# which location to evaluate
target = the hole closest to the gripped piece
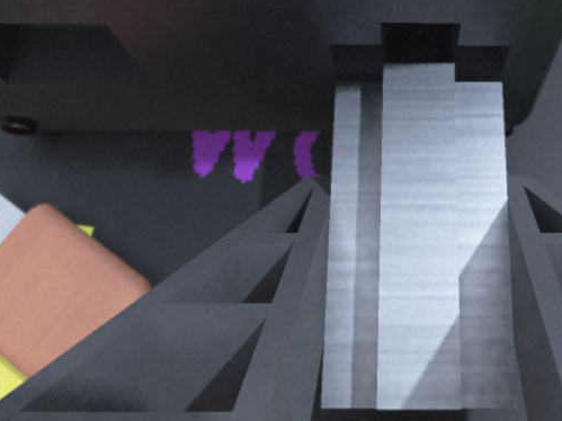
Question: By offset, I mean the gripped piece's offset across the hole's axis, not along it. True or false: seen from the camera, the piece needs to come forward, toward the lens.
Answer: True
